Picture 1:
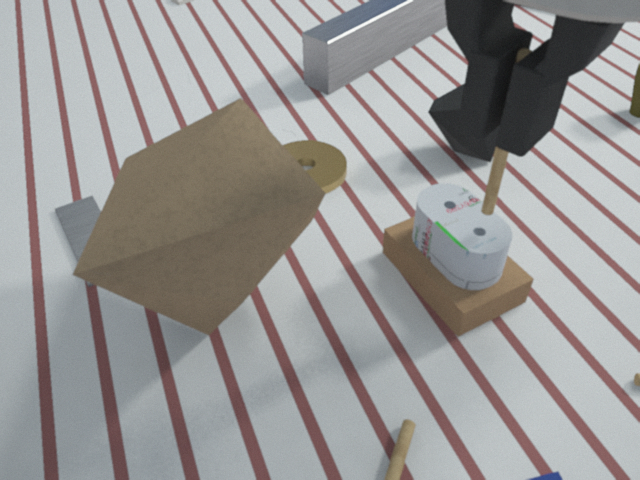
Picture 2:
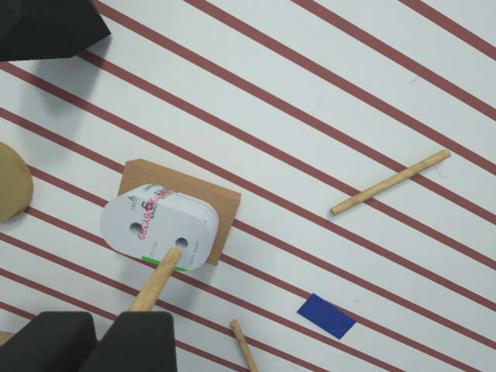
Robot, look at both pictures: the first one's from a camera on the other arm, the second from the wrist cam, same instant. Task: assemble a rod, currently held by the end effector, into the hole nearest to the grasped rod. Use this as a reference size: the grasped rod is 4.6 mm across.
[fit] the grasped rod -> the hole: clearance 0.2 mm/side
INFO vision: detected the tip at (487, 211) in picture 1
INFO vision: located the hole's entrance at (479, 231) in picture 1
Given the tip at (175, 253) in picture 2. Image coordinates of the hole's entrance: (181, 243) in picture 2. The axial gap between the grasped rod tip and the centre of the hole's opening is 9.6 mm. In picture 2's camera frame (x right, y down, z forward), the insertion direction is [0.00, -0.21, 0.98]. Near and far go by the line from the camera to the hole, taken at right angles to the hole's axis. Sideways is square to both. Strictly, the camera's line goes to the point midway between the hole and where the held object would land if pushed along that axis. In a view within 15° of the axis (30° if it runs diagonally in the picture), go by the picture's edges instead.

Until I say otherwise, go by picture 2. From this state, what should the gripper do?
Move the rod 0.6 mm to the left and 1.2 mm toward the bottom of the picture. Then slide it straight in.
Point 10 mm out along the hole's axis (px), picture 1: (484, 212)
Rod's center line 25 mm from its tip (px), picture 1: (500, 156)
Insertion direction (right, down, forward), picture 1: [0.02, 0.71, 0.70]
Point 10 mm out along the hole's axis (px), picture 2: (173, 256)
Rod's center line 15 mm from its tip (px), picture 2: (158, 279)
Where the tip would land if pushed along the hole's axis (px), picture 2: (183, 240)
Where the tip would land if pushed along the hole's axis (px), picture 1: (482, 230)
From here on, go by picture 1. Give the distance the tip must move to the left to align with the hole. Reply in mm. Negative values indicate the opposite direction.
1.0
